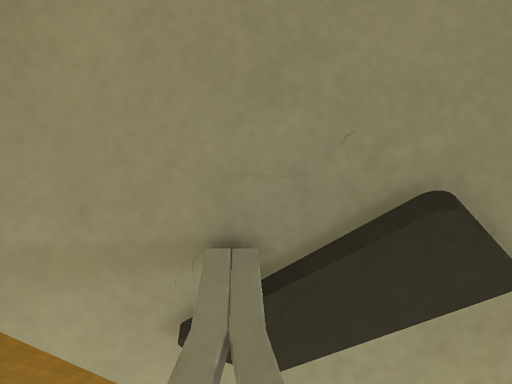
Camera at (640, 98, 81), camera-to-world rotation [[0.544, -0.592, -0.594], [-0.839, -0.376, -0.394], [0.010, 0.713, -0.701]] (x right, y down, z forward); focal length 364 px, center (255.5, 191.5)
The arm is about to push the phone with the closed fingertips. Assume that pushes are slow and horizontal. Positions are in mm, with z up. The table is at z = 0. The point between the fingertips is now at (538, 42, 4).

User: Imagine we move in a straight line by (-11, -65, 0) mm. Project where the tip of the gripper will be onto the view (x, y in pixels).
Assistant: (340, 315)

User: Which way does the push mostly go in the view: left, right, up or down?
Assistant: right

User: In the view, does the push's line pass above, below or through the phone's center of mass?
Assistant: Through it

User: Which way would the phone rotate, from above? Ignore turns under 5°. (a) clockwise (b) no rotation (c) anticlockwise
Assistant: b
